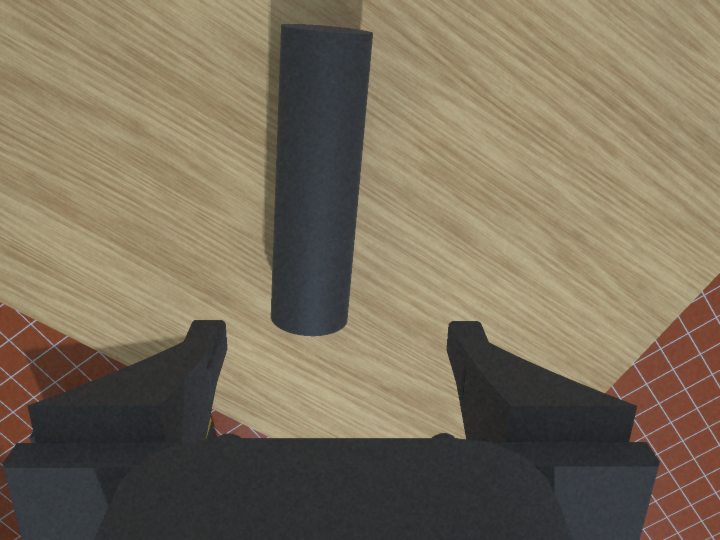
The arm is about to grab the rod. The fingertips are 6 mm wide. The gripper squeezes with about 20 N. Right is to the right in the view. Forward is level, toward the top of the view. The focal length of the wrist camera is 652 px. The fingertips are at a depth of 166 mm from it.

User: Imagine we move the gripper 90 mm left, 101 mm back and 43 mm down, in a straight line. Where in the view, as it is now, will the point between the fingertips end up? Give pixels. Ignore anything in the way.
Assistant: (99, 518)

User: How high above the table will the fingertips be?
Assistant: 31 mm

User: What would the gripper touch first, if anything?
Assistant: Nothing

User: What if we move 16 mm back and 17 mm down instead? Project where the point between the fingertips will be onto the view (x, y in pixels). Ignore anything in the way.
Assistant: (338, 356)

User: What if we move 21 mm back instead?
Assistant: (338, 405)

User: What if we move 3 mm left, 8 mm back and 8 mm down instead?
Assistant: (326, 346)

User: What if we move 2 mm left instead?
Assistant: (329, 336)
